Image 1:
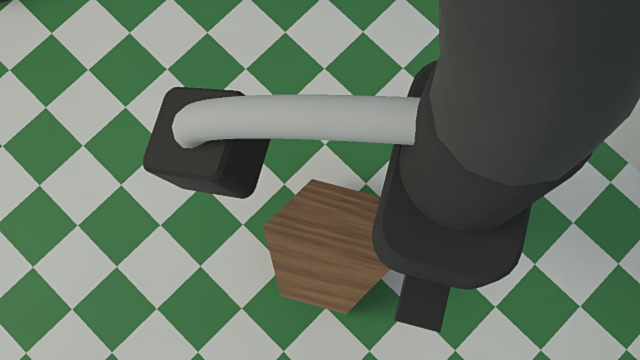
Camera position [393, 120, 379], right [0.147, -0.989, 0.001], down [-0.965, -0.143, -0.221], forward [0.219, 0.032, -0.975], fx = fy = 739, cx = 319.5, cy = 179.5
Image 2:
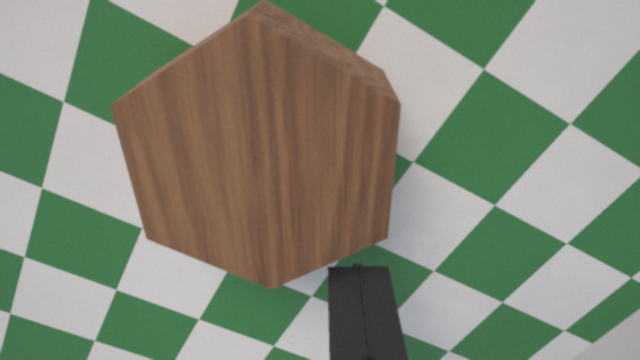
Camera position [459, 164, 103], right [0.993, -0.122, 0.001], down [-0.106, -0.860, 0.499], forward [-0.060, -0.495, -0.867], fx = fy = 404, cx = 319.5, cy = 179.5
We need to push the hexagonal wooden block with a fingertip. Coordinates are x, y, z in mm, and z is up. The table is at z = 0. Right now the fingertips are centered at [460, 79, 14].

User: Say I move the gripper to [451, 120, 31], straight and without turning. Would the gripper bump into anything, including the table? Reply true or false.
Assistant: true

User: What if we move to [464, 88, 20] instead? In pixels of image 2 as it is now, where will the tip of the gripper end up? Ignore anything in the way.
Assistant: [371, 266]

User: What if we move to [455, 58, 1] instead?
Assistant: [343, 296]

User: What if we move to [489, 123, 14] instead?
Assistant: [463, 128]
